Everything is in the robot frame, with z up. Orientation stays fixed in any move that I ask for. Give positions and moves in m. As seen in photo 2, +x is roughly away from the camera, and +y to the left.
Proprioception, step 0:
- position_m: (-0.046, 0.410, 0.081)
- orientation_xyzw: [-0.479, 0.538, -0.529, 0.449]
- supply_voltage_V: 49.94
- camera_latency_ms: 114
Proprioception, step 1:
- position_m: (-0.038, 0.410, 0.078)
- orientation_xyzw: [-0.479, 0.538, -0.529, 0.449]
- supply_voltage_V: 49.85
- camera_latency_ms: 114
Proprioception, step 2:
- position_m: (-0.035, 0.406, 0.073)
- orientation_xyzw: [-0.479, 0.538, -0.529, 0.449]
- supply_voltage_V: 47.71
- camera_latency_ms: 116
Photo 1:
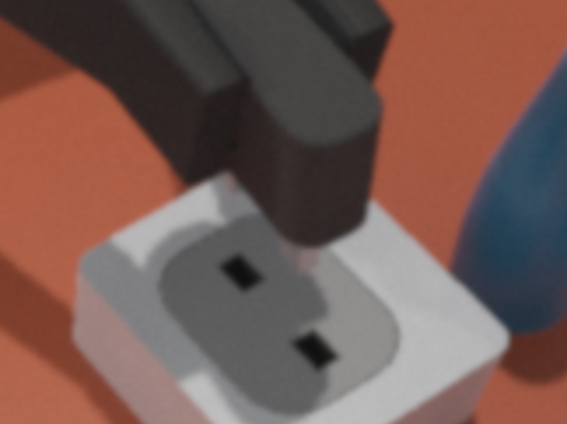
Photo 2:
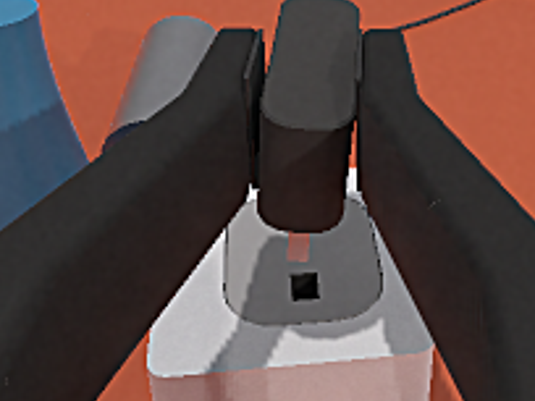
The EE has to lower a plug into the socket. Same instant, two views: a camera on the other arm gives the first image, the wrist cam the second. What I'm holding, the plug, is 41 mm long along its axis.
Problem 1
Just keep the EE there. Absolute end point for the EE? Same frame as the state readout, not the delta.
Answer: (-0.035, 0.406, 0.073)
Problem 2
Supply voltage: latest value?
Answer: 47.71 V
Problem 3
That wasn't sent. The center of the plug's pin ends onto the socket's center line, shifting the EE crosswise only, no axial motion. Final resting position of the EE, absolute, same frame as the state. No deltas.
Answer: (-0.027, 0.406, 0.073)
